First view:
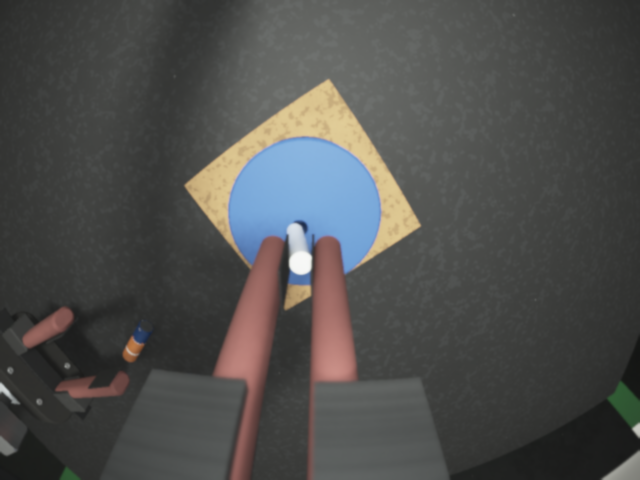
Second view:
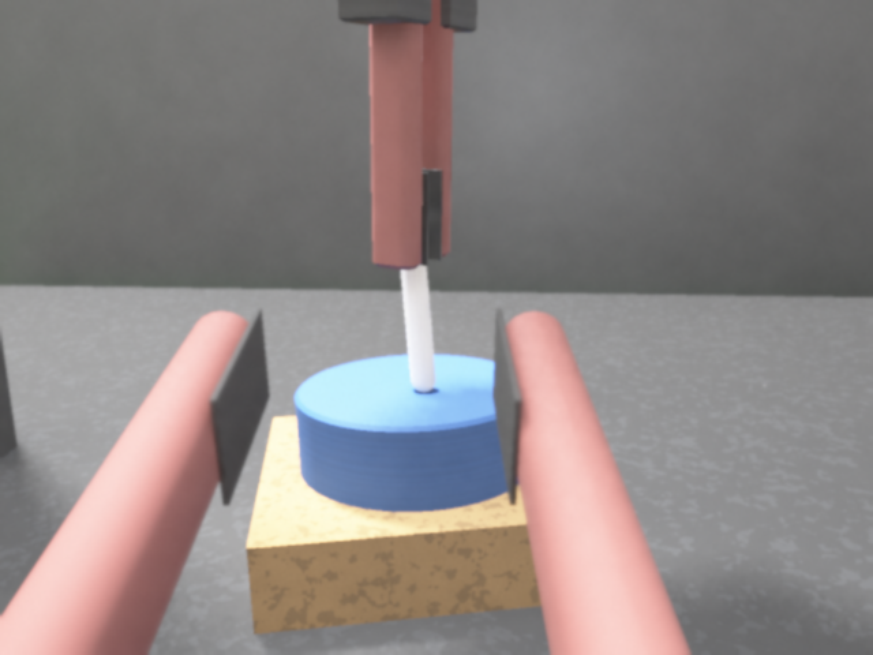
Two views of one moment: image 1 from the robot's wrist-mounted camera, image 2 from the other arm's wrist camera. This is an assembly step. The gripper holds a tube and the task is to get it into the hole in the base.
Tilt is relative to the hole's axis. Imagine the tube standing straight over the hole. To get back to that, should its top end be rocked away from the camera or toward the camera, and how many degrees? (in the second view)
Toward the camera, 7 degrees.
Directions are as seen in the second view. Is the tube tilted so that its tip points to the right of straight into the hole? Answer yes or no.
yes
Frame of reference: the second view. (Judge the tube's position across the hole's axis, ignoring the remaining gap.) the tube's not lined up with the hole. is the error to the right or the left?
to the left
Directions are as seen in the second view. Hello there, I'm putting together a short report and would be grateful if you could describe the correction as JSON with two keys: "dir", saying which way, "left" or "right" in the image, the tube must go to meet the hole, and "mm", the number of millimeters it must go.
{"dir": "right", "mm": 1}
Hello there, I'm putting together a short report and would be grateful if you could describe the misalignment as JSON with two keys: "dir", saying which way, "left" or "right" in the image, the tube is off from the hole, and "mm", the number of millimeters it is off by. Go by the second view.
{"dir": "left", "mm": 1}
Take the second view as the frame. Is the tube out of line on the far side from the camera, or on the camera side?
On the camera side, 3 mm.
